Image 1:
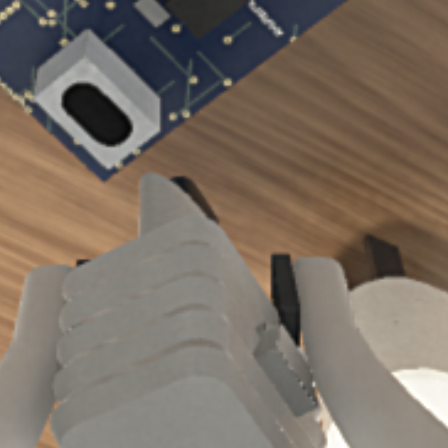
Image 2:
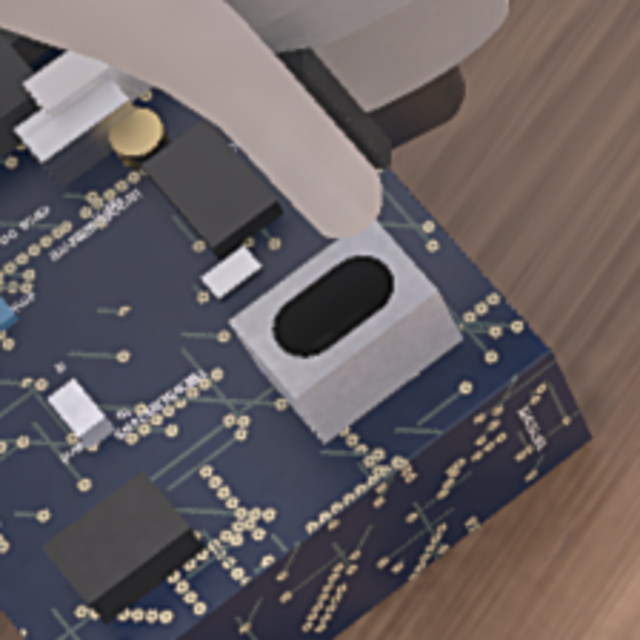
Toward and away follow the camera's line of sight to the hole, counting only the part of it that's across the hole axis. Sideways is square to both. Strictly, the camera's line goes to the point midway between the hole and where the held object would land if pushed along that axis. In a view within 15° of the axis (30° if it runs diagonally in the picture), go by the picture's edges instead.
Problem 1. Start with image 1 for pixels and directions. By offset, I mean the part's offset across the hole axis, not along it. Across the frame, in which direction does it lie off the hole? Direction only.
right
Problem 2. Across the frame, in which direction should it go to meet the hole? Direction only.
left
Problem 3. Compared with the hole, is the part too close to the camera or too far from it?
Too far
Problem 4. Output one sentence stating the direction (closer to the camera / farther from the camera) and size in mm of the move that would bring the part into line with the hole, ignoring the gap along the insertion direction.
Move it 7.6 mm closer to the camera.
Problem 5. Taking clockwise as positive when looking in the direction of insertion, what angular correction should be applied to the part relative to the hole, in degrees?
-11.2°
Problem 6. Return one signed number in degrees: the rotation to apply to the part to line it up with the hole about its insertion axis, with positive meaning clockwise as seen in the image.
-11.2
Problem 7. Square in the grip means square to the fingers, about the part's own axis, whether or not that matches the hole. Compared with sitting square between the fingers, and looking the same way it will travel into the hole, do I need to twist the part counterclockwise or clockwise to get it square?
clockwise
